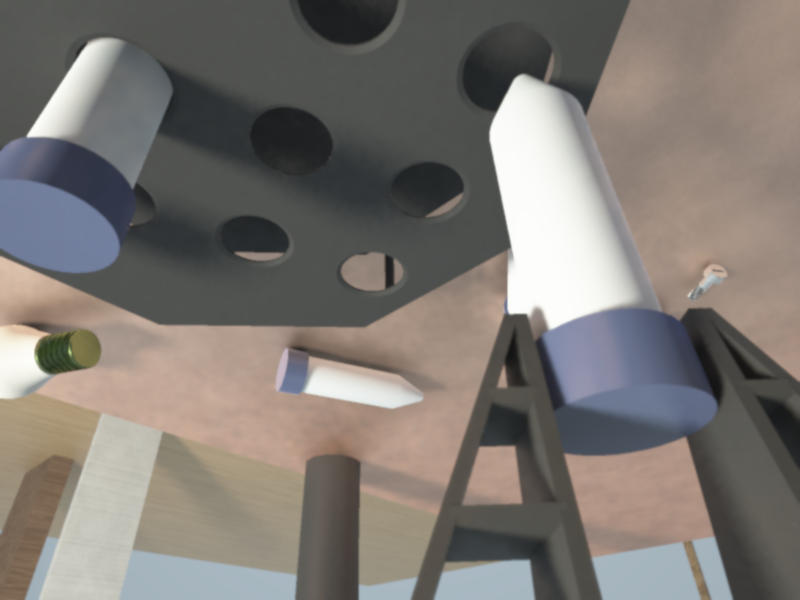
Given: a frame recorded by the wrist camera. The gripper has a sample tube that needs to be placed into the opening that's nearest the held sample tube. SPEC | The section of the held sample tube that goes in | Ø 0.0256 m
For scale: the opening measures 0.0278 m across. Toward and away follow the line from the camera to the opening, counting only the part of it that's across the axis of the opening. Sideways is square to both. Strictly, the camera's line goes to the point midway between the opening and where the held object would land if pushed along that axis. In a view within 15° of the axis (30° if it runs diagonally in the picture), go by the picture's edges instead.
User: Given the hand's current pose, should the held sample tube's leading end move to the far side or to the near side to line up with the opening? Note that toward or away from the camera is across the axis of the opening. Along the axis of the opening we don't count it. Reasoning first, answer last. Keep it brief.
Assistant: Tip at (522, 84), opening at (508, 74)
Gap along the axis ≈ 1.8 mm
Pushed straight in, it lands at (521, 81)
Its miss has a component of 10.8 px to the far side
Scale that way ≈ 2.9 px/mm
Offset = 10.8 / 2.9 = 3.7 mm
So: Near side

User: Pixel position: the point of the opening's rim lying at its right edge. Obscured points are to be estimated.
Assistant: (554, 56)

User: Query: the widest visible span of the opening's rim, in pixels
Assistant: 97

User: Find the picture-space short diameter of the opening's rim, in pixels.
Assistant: 80

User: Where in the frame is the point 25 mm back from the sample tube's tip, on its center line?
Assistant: (537, 134)

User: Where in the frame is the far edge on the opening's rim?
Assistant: (519, 111)

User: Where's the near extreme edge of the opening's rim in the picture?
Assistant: (496, 33)

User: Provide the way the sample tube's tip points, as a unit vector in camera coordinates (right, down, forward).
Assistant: [-0.02, -0.80, 0.60]

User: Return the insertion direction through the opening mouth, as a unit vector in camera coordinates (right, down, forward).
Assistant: [-0.02, -0.80, 0.60]

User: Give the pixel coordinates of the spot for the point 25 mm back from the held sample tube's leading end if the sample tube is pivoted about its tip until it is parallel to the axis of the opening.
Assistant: (537, 134)

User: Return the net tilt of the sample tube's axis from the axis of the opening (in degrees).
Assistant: 0
